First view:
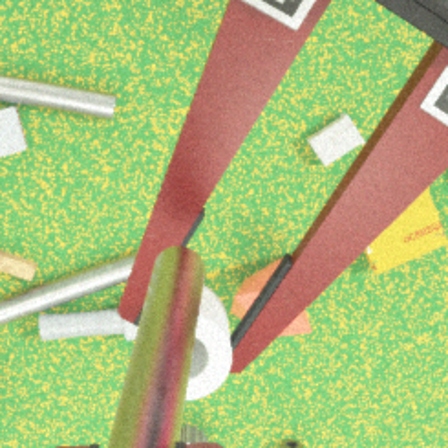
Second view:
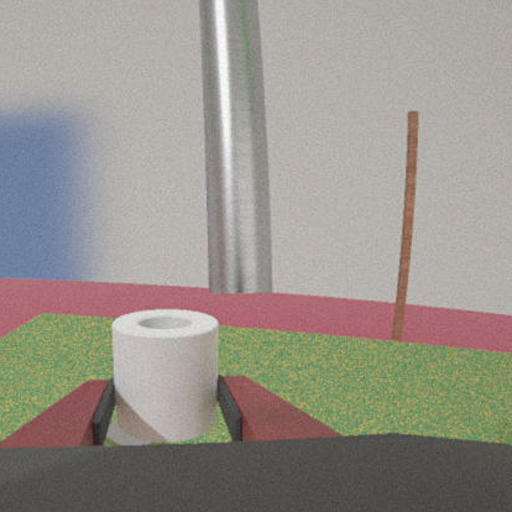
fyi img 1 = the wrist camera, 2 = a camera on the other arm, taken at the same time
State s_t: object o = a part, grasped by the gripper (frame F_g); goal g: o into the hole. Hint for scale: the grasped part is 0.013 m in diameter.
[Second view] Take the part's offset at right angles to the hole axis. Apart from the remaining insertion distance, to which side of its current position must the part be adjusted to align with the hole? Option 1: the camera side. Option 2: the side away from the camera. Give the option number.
2
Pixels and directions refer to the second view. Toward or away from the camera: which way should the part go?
Away from the camera
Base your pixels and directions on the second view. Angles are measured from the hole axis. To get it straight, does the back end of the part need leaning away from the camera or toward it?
Toward the camera
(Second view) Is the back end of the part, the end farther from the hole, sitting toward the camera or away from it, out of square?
Away from it
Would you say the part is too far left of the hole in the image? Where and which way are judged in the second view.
No
